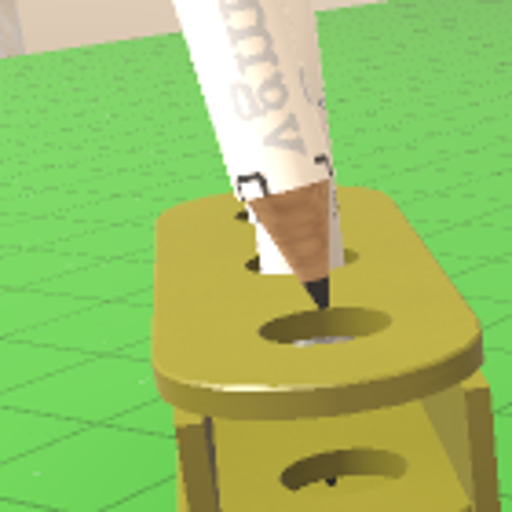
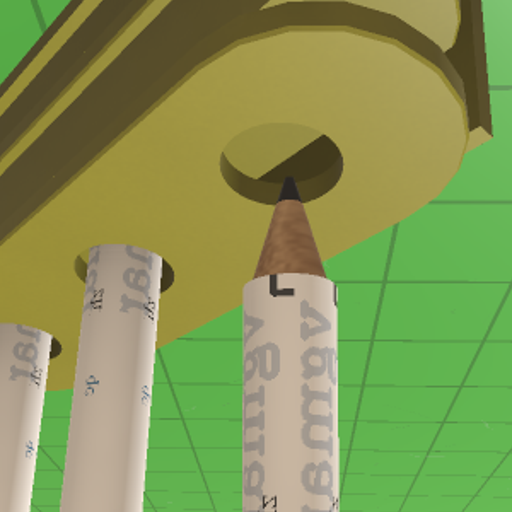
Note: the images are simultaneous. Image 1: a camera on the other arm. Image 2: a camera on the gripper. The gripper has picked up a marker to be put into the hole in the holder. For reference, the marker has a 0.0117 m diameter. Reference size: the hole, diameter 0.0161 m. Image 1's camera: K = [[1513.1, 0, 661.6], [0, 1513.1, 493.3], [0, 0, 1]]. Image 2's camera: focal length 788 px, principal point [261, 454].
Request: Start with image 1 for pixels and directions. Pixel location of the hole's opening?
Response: [326, 325]

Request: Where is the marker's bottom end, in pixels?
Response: [324, 308]

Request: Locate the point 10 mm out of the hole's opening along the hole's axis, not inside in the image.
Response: [315, 244]

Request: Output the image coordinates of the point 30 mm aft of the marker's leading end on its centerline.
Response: [246, 56]

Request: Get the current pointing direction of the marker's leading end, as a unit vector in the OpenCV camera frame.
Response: [0.23, 0.93, 0.30]

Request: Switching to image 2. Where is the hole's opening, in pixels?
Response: [281, 167]

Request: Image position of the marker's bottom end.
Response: [289, 178]

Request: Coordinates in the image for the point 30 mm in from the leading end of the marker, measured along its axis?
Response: [290, 409]

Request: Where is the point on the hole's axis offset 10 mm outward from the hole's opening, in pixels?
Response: [279, 232]

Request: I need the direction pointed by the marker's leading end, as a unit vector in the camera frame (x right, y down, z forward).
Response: [0.00, -0.99, 0.12]

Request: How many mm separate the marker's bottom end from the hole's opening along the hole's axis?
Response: 2.6 mm

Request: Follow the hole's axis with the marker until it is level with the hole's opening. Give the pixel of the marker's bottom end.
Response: [289, 161]

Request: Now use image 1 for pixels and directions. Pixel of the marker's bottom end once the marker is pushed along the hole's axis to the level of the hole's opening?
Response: [326, 328]

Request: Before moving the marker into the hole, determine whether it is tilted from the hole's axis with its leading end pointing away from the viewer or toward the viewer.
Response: toward

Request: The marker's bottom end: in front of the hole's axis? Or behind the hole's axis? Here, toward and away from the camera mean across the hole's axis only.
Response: in front

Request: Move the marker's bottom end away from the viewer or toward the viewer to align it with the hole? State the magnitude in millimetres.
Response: away, 1.5 mm

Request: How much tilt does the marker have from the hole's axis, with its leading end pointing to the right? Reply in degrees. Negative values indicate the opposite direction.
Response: +10

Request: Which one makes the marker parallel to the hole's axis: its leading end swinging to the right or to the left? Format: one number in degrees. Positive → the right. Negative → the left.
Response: -10

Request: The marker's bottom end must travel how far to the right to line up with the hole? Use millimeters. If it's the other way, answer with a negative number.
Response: -0.1

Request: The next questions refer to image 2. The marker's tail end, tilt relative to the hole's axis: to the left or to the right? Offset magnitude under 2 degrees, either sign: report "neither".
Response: neither

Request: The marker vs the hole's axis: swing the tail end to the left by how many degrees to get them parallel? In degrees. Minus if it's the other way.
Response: +1

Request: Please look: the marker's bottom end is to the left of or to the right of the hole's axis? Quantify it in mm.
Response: right, 1.1 mm
